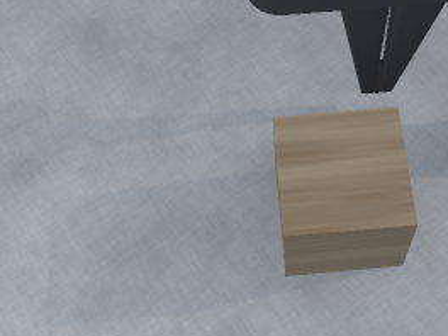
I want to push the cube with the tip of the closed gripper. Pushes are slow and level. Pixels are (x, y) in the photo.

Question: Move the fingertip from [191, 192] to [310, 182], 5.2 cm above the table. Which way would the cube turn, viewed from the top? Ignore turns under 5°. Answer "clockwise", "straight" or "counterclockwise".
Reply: straight

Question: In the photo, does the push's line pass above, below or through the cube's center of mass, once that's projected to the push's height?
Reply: Through it

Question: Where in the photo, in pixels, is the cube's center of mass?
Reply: [340, 193]

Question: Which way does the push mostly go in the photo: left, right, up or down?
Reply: right
